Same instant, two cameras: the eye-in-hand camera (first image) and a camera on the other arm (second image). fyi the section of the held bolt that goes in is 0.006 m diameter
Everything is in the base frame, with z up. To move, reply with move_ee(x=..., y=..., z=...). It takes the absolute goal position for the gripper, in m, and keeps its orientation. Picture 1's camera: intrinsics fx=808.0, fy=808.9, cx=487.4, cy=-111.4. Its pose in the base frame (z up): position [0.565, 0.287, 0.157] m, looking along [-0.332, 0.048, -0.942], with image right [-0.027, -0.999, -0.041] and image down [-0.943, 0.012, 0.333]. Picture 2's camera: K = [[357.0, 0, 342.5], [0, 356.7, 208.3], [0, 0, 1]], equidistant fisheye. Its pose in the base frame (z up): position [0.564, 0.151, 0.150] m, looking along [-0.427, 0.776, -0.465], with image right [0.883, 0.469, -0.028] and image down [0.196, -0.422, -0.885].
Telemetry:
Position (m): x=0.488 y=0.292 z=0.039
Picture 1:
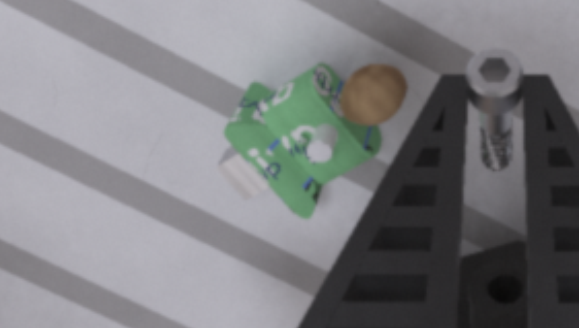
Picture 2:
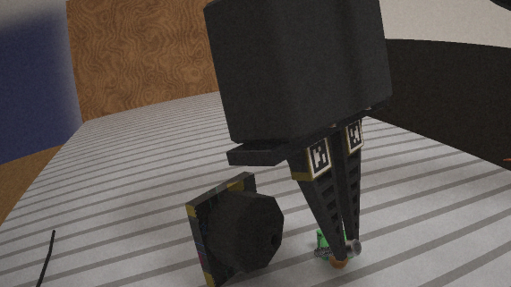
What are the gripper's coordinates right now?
x=0.488 y=0.292 z=0.039
